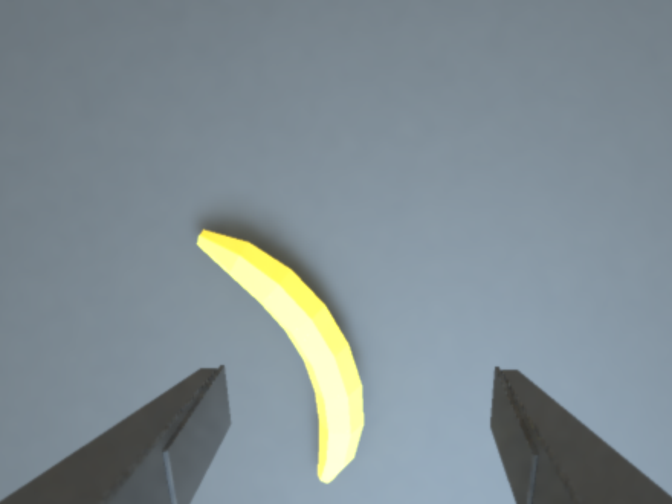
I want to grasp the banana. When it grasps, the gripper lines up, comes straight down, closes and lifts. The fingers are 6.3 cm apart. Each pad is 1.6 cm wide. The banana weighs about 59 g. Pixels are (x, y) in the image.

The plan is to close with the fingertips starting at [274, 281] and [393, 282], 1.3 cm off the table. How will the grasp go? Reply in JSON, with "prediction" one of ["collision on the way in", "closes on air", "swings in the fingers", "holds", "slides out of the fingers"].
{"prediction": "collision on the way in"}
